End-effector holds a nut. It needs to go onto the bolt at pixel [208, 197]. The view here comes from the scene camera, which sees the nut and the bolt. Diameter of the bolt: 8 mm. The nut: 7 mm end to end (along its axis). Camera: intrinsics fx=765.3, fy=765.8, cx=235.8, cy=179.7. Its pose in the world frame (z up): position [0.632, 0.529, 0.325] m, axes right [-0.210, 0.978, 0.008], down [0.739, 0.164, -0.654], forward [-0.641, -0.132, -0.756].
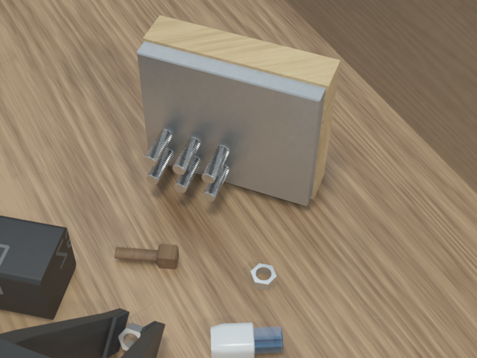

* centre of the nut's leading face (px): [136, 335]
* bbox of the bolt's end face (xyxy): [202, 192, 214, 201]
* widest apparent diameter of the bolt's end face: 13 px
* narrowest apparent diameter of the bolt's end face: 8 px
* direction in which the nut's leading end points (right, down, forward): [0.28, -0.26, 0.93]
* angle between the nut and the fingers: 14°
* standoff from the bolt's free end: 0.0927 m
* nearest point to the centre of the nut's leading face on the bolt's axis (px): [139, 327]

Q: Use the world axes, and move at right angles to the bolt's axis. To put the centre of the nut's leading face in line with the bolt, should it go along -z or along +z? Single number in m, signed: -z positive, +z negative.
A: -0.0093

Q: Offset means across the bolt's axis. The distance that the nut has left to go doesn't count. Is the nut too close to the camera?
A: No.

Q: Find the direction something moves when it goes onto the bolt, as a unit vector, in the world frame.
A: [-0.99, 0.15, 0.00]

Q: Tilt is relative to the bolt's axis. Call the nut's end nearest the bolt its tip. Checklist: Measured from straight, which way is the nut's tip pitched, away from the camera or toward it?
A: The tip is pitched 31° away from the camera.

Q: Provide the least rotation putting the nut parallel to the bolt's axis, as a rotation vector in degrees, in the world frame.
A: [5, 31, -2]

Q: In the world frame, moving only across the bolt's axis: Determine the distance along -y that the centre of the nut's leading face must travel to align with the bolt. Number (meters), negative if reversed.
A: -0.0024
